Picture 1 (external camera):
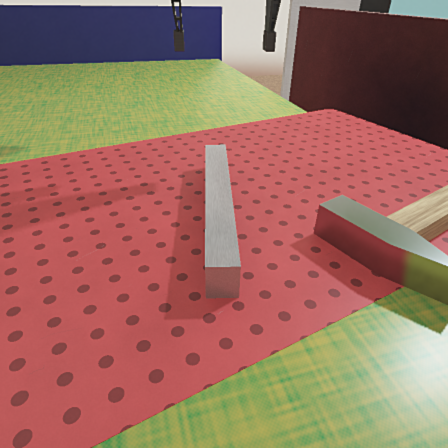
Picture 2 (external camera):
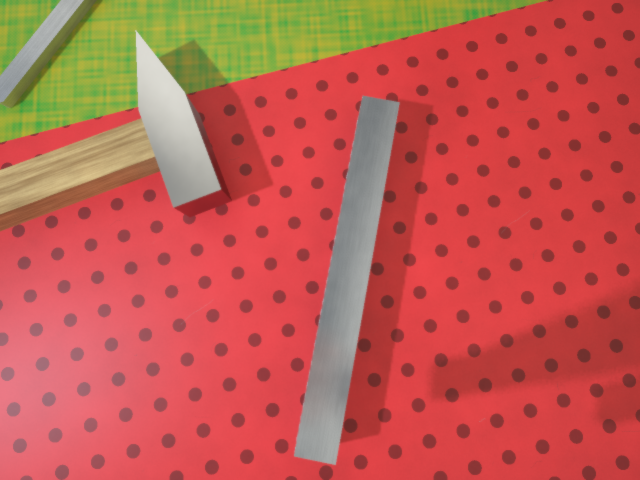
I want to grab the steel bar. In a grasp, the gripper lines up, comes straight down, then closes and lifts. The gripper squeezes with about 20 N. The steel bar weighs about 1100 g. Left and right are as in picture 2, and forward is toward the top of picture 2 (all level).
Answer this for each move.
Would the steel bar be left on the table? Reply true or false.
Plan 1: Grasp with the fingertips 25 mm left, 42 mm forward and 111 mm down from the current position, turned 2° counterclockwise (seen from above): true
